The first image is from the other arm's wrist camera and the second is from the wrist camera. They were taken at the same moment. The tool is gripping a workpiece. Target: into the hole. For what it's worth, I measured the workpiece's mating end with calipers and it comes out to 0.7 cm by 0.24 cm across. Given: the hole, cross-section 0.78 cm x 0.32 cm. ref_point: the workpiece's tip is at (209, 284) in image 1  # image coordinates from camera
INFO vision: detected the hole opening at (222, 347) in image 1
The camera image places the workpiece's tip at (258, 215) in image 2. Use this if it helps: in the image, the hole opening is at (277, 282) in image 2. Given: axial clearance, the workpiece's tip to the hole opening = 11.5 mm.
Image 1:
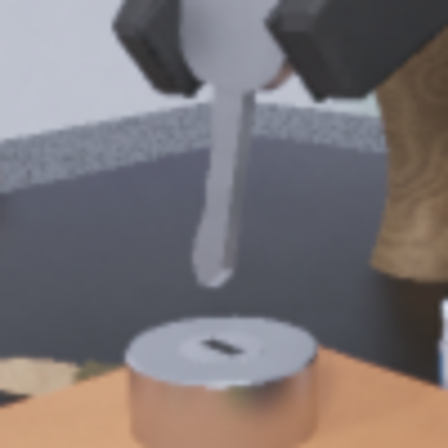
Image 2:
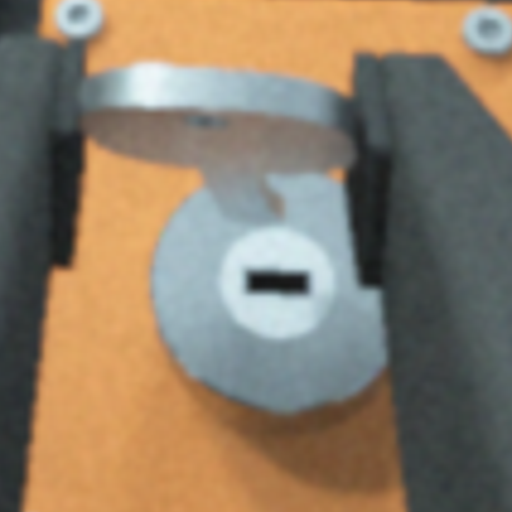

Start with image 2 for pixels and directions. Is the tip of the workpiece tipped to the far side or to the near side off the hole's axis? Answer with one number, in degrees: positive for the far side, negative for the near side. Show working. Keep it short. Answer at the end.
If it were straight, the workpiece would be seen about 19° from end-on
It's seen about 12° from end-on
Its tail end leans 19 - 12 = 7° to the near side, so its tip points to the far side
Final answer: 7
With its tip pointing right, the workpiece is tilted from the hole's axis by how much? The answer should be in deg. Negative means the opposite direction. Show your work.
Tip at (258, 215)
50 mm back along its center line: (205, 96)
If it were straight, that would be at (252, 20)
The difference has a component of 47.7 px left
At about 11.89 px/mm, that's 47.7 / 11.89 = 4.0 mm
Its tail end leans asin(4.0 / 50) = 5° that way, so its tip points right
Final answer: 5
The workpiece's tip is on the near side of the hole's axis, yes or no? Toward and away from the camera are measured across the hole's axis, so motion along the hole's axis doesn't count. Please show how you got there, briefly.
Image 2: tip at (258, 215), hole at (277, 282)
Image 1: tip at (209, 284), hole at (222, 347)
Let g be the gap along the axis, d the offset away from image 2's camera, and s the offset to the right in image 2
s ≈ -1.9 mm
In image 2 it looks 7.3 mm out along the axis: 0.3 g + 0.96 d + 0.02 s = 7.3
In image 1 it looks 9.4 mm out along the axis: 0.94 g - 0.24 d + 0.25 s = 9.4
Solving: g = 11.5 mm, d = 4.0 mm
Final answer: no
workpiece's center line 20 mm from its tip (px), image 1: (226, 150)
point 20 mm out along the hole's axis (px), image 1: (218, 221)
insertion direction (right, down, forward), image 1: [0.06, 0.95, 0.29]
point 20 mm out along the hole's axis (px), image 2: (277, 225)
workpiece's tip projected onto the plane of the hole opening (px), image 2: (259, 248)
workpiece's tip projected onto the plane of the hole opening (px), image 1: (211, 357)
